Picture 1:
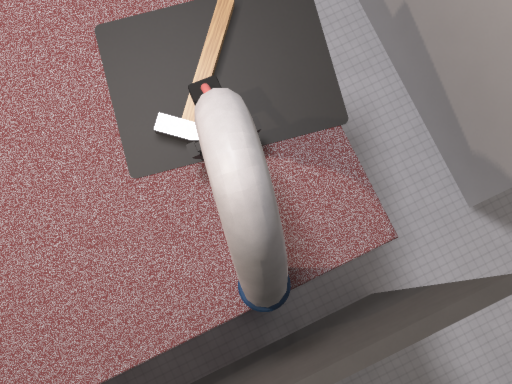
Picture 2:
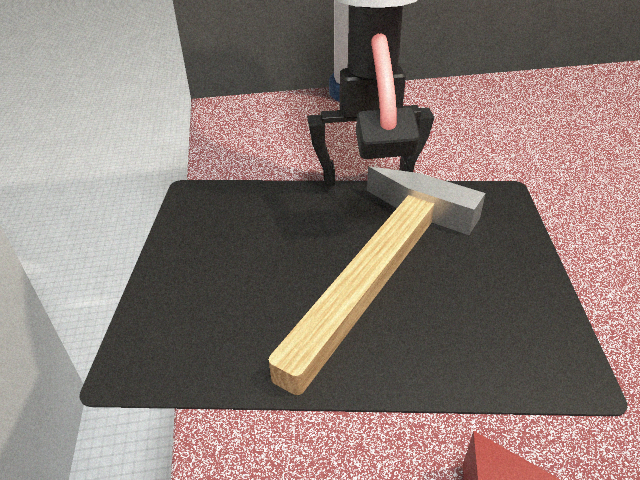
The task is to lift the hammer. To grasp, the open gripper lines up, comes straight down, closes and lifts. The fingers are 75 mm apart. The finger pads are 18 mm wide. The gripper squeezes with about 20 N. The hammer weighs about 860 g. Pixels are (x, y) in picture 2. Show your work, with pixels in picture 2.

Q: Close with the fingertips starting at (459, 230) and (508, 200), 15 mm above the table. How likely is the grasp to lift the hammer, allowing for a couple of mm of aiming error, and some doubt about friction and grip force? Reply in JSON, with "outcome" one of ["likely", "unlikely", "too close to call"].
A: Way in: clear.
The fingers overlap it by 17 mm from their tips.
They meet a corner or a slope.
That's too steep for friction to hold.
Answer: {"outcome": "unlikely"}
